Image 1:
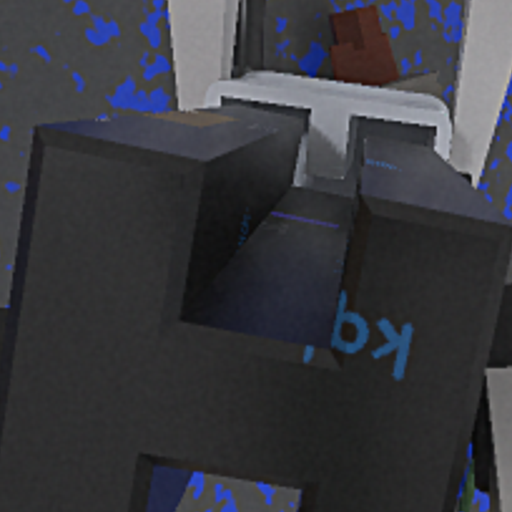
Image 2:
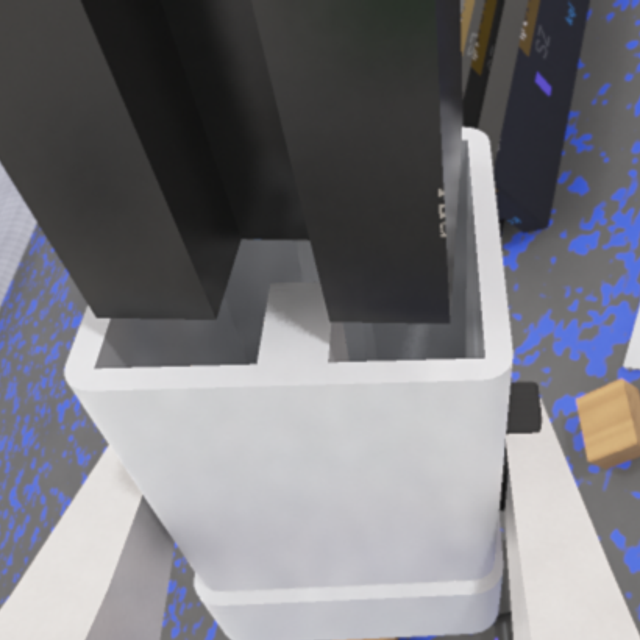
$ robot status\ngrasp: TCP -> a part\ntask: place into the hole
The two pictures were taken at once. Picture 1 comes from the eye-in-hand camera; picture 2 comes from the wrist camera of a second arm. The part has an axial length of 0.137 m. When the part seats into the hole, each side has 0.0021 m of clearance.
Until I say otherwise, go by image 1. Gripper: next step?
Roll the part 4.5° counterclockwise, as seen from its tail end. Then guide it straight in.
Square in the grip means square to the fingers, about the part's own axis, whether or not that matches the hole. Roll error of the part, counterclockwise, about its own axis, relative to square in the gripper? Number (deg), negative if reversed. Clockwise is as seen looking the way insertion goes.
-14.5
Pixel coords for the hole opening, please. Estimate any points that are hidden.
(319, 218)
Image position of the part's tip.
(318, 221)
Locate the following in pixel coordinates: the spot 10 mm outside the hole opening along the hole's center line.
(315, 224)
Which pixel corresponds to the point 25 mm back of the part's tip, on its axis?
(311, 237)
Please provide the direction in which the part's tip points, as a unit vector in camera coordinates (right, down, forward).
[-0.13, -0.20, 0.97]
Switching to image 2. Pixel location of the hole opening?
(308, 237)
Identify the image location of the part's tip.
(303, 214)
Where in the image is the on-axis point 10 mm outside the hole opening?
(293, 164)
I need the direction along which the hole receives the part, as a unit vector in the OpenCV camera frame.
[-0.03, 0.60, 0.80]
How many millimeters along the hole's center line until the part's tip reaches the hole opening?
3.2 mm
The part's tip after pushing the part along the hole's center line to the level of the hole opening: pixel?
(308, 236)
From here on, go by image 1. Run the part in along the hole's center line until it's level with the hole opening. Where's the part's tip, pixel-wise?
(319, 219)
